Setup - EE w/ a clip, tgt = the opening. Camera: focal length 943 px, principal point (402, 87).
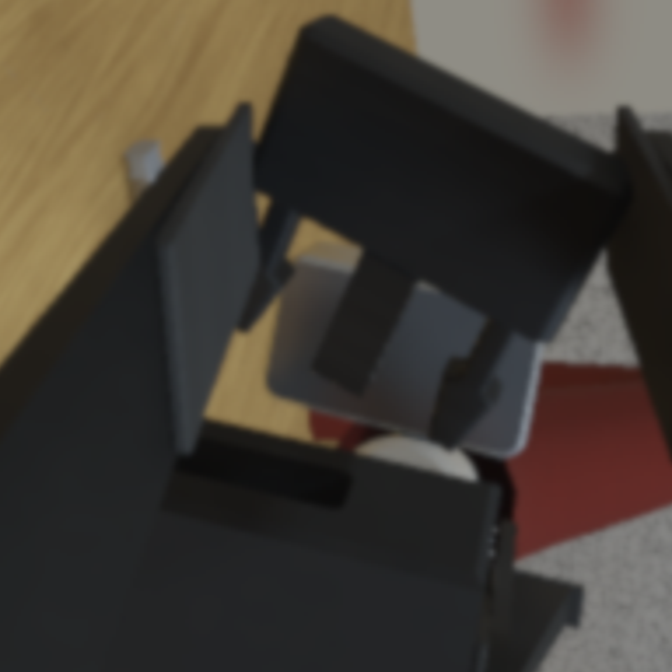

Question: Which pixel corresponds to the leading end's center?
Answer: (342, 374)
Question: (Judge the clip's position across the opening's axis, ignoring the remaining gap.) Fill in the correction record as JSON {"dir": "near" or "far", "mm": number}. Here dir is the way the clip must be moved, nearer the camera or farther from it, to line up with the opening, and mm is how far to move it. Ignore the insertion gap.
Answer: {"dir": "far", "mm": 2}
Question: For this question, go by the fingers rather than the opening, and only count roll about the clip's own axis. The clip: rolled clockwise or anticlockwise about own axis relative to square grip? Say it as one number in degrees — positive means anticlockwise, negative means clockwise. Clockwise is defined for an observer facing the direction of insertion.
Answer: -17
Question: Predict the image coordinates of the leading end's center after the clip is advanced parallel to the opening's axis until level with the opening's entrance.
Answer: (333, 469)
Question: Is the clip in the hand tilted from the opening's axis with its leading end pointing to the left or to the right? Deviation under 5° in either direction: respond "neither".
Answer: left
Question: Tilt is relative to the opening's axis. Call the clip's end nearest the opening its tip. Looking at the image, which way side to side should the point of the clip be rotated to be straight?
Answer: Right
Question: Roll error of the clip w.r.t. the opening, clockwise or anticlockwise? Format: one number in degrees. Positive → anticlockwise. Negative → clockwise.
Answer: -6
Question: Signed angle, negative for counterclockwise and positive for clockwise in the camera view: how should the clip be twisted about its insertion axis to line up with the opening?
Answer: -6°
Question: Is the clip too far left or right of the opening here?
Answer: right
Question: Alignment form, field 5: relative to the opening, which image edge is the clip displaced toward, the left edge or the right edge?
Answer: Right edge
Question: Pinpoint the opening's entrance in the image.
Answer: (210, 458)
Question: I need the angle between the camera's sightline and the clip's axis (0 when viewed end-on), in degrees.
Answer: 52°
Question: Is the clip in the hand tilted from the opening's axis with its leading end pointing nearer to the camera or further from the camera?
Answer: further
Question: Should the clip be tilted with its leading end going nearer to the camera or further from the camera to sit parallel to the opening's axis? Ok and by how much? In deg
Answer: nearer, 5°
